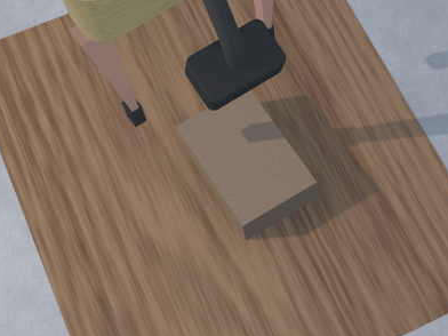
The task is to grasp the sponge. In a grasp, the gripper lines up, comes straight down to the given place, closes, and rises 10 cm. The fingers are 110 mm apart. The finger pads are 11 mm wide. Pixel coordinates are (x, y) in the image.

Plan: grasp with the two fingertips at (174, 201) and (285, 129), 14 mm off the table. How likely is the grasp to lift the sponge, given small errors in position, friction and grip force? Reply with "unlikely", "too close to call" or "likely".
likely
